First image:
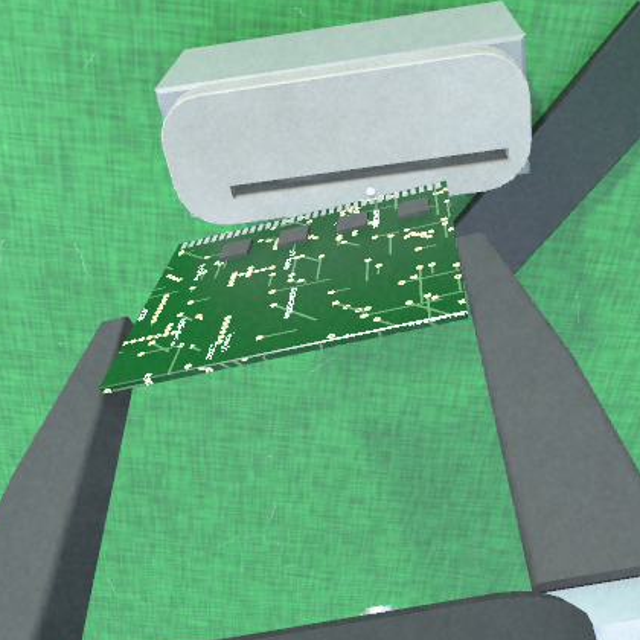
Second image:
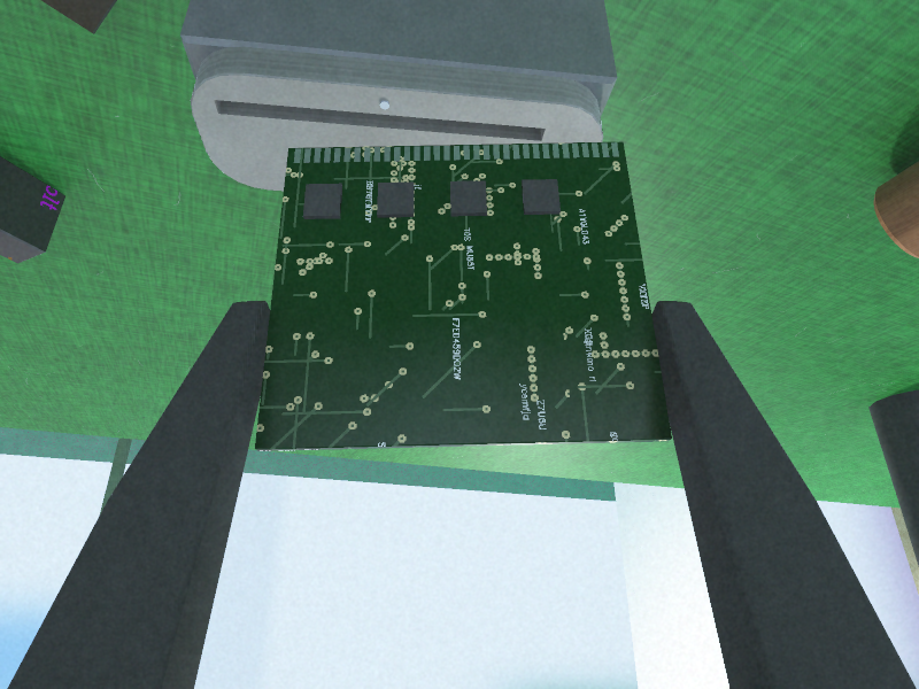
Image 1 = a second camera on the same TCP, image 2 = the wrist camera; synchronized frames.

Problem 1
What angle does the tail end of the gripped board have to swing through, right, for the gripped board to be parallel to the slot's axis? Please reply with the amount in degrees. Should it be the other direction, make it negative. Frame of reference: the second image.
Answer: -1

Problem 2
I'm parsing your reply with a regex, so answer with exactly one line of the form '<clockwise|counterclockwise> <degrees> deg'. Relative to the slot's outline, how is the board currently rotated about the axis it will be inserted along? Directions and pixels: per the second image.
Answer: counterclockwise 7 deg

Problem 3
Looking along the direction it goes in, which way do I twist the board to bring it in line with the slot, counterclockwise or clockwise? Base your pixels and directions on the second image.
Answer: Twist it 7° clockwise.

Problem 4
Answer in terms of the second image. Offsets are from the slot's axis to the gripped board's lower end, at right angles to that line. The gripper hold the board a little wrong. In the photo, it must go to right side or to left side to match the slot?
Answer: Left side

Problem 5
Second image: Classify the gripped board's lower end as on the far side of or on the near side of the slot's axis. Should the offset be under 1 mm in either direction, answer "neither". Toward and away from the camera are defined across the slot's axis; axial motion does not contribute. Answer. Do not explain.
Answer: near side

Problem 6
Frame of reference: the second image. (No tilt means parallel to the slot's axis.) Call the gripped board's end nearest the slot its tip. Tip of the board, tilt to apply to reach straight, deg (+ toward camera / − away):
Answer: -3°
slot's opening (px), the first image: (368, 174)
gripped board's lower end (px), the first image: (309, 215)
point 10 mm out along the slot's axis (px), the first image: (368, 190)
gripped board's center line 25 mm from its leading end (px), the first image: (298, 261)
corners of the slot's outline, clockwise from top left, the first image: (229, 186), (508, 147), (509, 161), (233, 199)
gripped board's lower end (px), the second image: (456, 146)
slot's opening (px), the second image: (384, 121)
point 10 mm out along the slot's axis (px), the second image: (382, 156)
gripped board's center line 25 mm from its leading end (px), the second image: (459, 252)
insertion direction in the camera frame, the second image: [-0.01, -0.90, 0.44]
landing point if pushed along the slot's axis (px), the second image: (456, 111)
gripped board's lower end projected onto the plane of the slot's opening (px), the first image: (312, 198)

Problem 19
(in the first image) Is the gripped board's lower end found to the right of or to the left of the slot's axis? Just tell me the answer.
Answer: left
